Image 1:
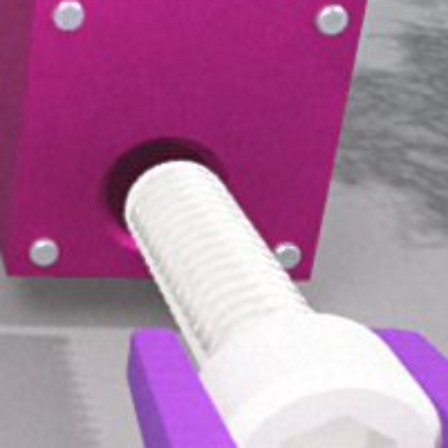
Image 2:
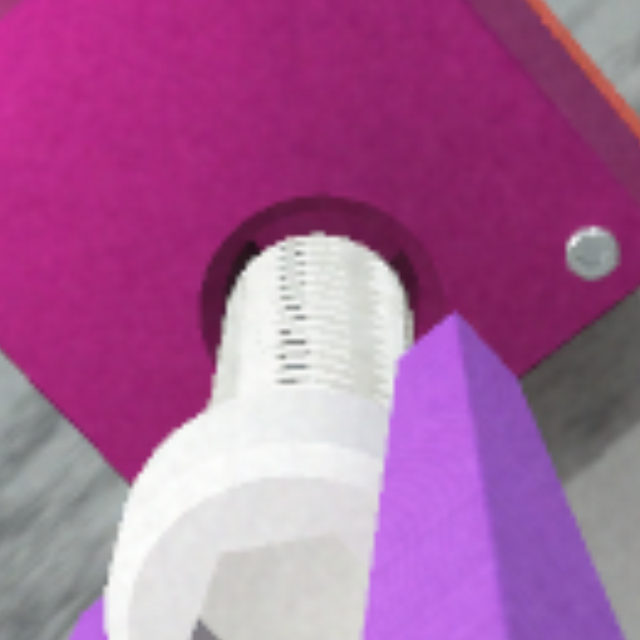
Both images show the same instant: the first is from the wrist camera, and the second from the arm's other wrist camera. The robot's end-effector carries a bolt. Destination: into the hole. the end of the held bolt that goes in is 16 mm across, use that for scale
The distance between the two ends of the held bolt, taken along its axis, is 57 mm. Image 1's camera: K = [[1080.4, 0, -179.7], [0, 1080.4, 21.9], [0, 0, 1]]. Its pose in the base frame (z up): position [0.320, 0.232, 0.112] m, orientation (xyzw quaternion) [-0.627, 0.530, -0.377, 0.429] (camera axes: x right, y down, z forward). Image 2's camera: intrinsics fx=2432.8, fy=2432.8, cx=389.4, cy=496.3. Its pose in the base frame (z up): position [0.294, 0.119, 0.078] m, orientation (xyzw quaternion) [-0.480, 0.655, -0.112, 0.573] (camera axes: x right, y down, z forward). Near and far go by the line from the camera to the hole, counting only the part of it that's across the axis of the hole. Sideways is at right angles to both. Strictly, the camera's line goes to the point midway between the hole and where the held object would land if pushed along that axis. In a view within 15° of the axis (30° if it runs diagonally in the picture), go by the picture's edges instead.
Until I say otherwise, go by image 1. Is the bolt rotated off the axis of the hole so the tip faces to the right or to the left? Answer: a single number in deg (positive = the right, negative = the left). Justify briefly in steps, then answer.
Tip at (173, 203)
50 mm back along its center line: (307, 423)
If it were straight, that would be at (307, 423)
The difference has a component of 0.0 px to the left
At about 8.92 px/mm, that's 0.0 / 8.92 = 0.0 mm
Its rear end leans asin(0.0 / 50) = 0° that way
So: 0
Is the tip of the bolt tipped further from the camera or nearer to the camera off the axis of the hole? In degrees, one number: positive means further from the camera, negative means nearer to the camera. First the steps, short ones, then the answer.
If it were straight, the bolt would be seen about 34° from end-on
It's seen about 34° from end-on
Its rear end leans 34 - 34 = 0°
So: 0
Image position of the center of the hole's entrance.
(162, 196)
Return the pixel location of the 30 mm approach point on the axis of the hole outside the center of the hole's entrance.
(228, 306)
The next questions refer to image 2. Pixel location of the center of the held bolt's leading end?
(319, 319)
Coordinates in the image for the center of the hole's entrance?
(322, 313)
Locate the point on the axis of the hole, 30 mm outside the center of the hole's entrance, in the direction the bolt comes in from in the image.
(312, 451)
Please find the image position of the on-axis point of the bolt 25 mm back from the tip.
(311, 434)
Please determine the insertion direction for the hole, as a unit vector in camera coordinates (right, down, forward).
[0.00, -0.41, 0.91]
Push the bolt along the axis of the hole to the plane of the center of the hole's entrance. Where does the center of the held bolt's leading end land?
(320, 303)
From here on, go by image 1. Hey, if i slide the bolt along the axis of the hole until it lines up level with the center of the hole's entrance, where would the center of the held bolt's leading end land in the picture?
(166, 191)
